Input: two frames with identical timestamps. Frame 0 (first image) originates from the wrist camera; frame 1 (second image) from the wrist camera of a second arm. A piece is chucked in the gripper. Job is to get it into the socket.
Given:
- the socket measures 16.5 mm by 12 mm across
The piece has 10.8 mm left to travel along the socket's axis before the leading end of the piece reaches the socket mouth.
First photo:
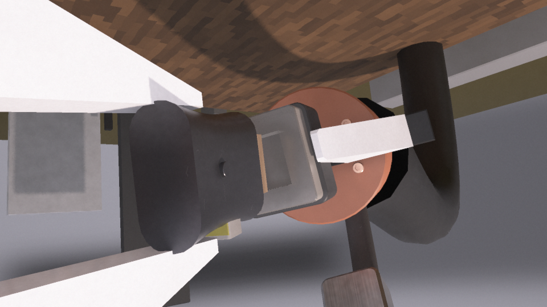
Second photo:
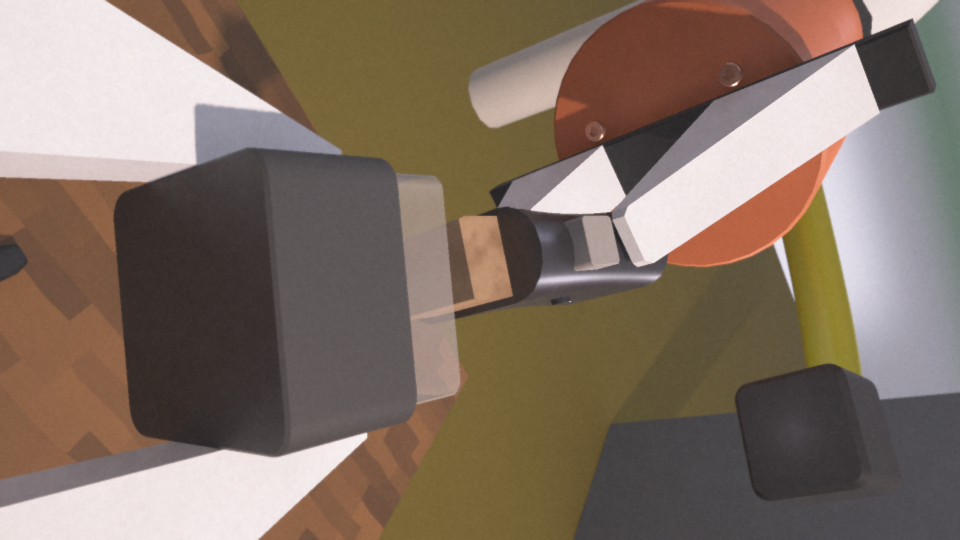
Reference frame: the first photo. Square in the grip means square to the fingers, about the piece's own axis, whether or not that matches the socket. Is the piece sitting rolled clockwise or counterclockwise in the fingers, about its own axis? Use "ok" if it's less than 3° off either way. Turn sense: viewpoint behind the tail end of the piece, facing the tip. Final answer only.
ok
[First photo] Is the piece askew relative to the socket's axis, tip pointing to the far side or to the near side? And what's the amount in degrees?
0°
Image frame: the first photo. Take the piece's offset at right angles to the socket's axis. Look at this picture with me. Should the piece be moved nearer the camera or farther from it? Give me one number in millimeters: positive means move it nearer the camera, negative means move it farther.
+2.1 mm
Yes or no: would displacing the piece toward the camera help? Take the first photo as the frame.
Yes
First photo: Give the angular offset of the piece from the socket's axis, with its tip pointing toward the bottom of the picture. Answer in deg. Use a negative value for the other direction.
-1
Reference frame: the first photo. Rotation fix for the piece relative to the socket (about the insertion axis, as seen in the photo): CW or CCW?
CCW
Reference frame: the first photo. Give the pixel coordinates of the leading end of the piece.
(246,165)
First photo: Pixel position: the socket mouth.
(266,162)
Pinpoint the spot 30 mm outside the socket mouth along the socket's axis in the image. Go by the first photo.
(222,166)
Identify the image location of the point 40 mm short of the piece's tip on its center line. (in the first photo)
(165,177)
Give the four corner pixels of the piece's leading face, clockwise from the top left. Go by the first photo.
(225,140), (261,136), (267,190), (232,193)
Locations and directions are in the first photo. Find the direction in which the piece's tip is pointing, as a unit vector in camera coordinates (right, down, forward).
[0.32, -0.03, 0.95]
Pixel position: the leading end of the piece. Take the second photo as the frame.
(428,271)
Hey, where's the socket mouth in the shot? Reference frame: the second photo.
(369,291)
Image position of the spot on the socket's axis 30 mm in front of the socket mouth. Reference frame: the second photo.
(518,278)
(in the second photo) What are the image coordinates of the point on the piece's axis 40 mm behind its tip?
(594,259)
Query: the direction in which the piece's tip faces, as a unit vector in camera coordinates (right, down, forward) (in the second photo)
[-0.68, 0.05, -0.73]
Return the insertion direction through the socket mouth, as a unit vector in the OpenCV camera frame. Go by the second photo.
[-0.66, 0.05, -0.75]
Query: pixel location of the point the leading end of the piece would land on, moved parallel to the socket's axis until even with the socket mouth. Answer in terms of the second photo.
(367,275)
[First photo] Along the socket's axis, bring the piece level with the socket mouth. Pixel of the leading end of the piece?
(260,163)
